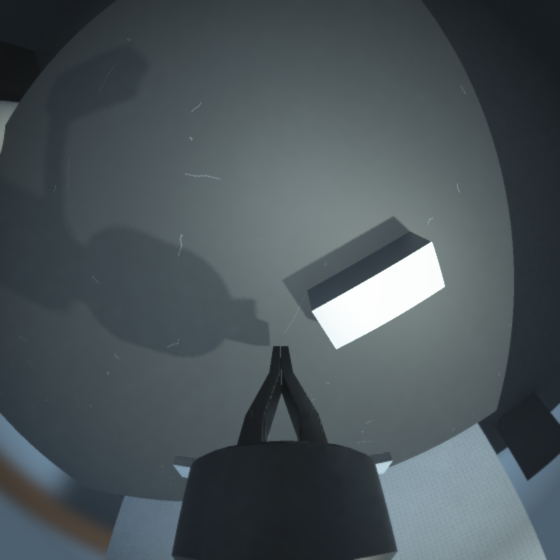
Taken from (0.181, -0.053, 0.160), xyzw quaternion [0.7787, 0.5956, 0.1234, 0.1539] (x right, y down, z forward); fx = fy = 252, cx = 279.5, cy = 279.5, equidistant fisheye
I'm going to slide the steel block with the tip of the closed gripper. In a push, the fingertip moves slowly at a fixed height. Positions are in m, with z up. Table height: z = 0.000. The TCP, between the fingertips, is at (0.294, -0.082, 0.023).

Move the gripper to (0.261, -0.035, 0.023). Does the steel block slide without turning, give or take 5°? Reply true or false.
false
